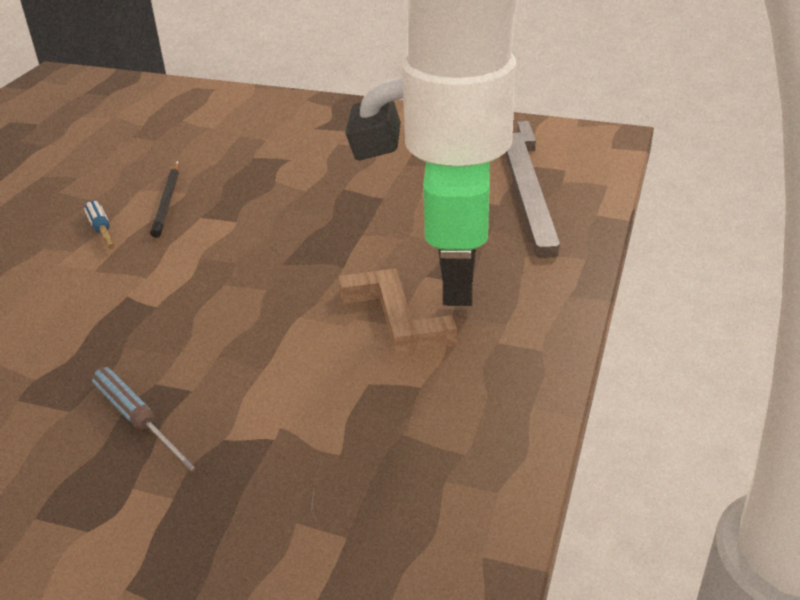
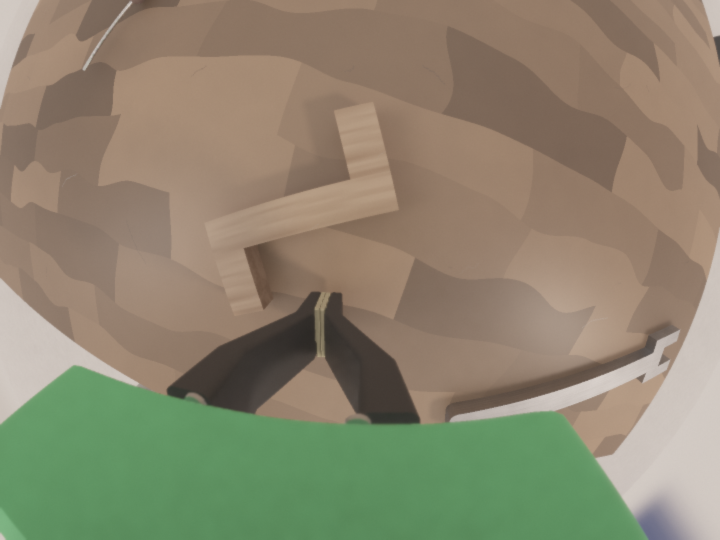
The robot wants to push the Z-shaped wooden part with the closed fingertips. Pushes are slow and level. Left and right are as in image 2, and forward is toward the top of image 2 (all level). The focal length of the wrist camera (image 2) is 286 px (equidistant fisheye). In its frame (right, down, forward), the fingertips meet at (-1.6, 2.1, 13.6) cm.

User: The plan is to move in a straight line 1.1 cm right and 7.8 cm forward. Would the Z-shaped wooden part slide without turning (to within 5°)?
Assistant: No

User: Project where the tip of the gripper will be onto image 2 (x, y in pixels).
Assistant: (348, 145)

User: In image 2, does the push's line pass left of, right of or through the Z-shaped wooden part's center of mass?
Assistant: Right of it

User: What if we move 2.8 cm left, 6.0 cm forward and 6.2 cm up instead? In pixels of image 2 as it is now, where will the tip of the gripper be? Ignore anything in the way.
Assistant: (180, 188)

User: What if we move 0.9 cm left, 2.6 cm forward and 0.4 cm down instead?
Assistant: (307, 259)
